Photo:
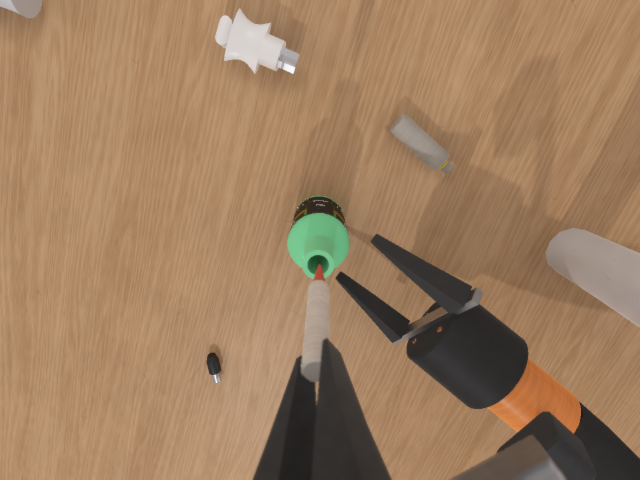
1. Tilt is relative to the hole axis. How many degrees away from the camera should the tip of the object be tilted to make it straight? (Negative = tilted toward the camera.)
2°
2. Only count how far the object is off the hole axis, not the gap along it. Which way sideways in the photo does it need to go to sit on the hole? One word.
left
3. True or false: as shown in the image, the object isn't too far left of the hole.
True
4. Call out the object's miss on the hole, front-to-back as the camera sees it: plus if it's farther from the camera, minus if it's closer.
-3 mm
